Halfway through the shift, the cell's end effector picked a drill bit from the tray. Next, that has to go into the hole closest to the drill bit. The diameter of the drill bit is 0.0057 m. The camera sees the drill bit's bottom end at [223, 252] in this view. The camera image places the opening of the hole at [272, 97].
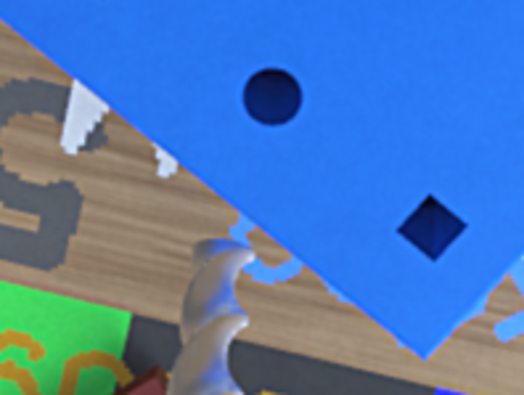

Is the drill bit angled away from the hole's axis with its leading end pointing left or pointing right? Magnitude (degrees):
2° left
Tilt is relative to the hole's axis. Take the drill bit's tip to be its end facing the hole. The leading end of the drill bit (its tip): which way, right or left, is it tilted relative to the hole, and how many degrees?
Left, 2°
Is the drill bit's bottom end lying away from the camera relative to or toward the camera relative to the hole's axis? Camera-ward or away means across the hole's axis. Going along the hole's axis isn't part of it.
away
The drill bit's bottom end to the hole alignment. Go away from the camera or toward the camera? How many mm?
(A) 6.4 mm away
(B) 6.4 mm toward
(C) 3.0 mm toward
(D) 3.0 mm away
C
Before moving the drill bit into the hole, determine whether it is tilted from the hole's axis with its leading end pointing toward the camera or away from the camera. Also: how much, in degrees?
2° toward
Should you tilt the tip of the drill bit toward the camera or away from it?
away
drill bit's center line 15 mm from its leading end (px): [214, 319]
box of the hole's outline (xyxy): [242, 67, 302, 126]
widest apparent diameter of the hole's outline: 61 px
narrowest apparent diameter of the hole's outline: 59 px
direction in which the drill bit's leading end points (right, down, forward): [0.05, -0.41, 0.91]
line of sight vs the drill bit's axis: 22°
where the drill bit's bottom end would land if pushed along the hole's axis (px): [253, 120]
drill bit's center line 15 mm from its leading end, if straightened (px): [209, 312]
